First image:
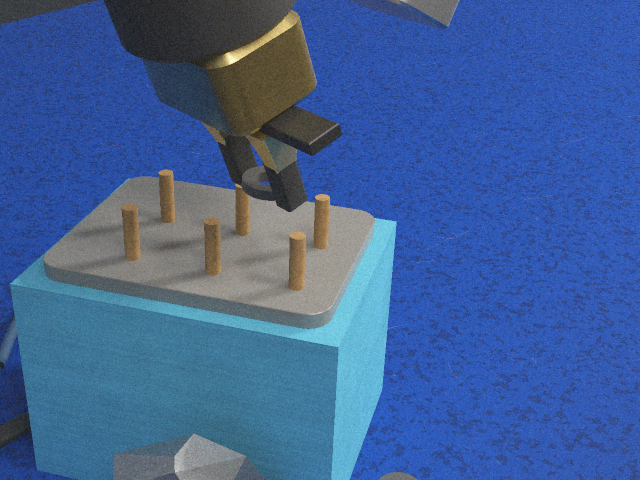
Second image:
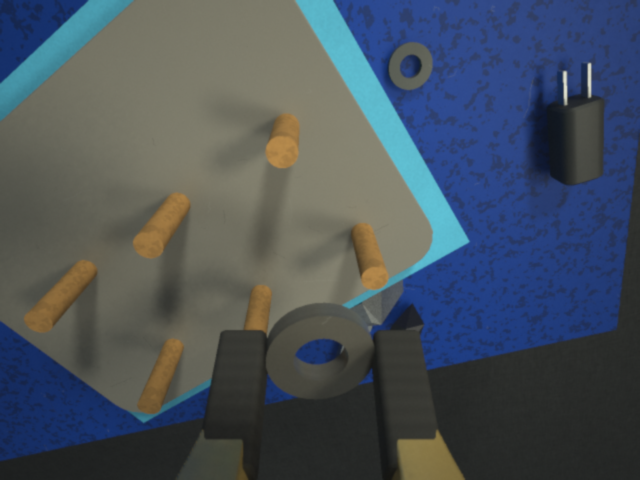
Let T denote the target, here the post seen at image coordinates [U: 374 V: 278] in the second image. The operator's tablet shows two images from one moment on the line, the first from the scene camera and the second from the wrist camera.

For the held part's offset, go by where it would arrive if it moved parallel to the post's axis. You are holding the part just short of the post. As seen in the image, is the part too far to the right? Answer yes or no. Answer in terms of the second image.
No
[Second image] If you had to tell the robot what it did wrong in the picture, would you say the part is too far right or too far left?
I'd say it's too far left.
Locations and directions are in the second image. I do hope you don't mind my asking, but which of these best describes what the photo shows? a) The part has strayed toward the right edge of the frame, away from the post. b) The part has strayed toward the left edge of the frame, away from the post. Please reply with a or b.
b
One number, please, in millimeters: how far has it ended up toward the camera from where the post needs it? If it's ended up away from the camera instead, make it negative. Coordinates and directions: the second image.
-3 mm
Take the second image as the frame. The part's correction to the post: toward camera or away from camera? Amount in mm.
Toward camera, 3 mm.
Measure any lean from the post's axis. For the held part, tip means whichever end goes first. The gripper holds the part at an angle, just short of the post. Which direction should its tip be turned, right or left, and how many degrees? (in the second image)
Right, 4 degrees
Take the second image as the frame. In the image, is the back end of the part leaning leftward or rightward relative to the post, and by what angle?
Rightward, 4°
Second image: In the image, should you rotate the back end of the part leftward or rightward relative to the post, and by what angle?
Leftward, 4°
